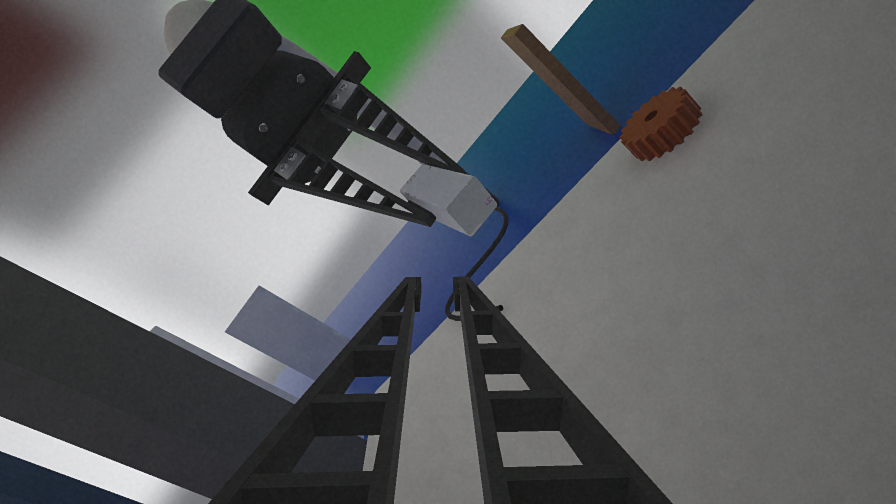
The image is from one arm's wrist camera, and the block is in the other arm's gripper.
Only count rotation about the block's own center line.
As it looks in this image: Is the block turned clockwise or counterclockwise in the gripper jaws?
clockwise

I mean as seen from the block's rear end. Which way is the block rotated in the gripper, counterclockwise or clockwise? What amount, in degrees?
6° counterclockwise

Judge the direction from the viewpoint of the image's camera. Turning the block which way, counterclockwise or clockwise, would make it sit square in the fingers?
counterclockwise
